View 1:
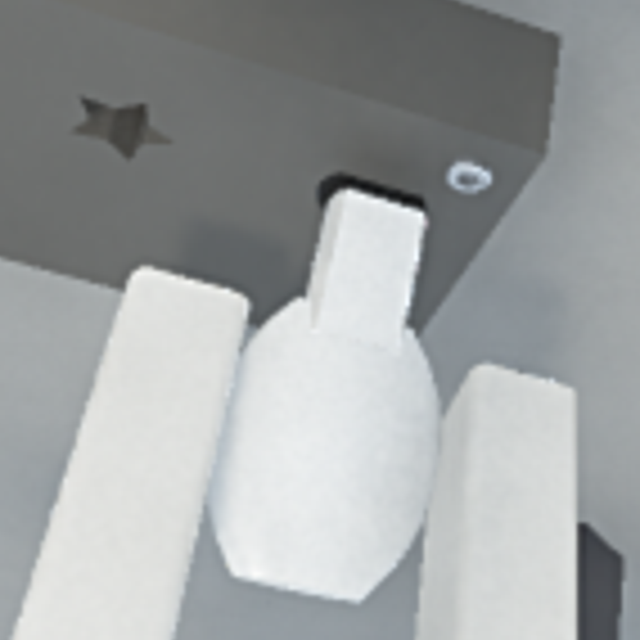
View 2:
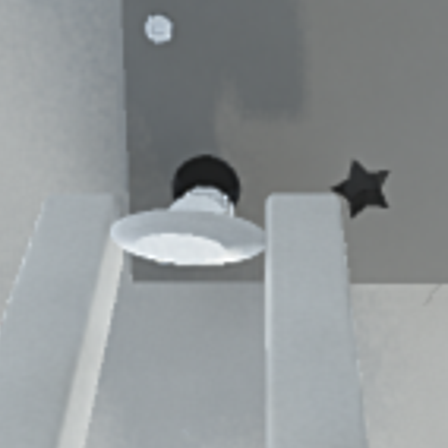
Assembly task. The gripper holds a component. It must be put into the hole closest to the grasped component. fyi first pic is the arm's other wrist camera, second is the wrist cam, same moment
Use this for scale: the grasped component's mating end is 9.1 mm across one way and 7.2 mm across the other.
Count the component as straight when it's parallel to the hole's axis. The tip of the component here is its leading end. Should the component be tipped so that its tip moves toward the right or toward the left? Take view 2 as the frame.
Its tip should move toward the left.
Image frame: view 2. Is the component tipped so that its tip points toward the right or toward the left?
Its tip points toward the right.
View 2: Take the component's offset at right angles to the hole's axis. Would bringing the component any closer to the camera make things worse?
No
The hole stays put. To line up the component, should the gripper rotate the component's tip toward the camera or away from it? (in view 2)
Rotate the tip 10° toward the camera.
